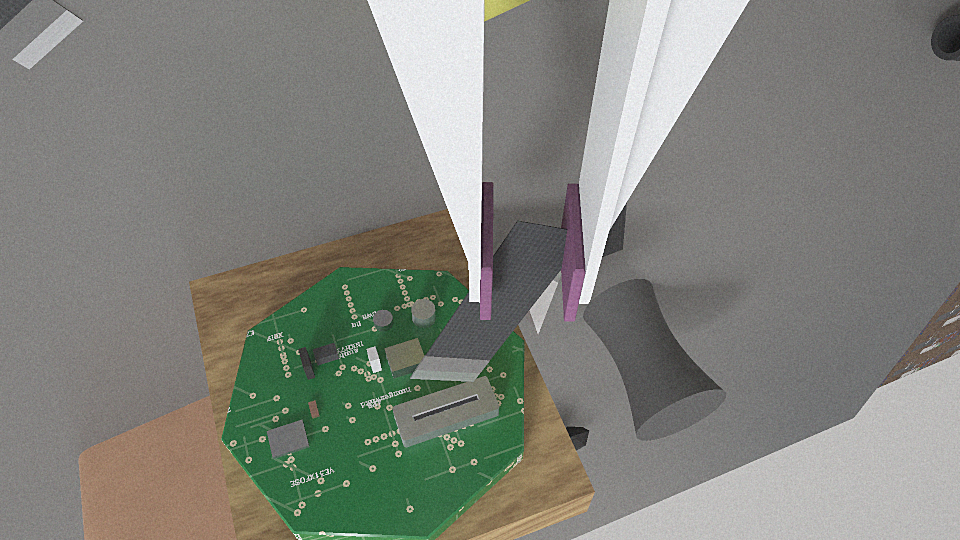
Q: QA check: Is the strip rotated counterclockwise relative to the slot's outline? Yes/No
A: No
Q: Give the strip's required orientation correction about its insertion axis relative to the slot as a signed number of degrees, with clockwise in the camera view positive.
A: -8°
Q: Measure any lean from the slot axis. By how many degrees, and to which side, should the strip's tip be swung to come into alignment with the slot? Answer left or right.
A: 26 degrees, right
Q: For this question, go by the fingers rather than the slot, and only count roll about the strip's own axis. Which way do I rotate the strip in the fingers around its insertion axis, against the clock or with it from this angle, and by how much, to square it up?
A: With the clock, 16°
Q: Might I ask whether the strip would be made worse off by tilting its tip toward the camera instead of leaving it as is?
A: Yes
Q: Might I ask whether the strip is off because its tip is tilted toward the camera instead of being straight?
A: Yes
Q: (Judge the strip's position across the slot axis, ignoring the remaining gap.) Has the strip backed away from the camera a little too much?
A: No
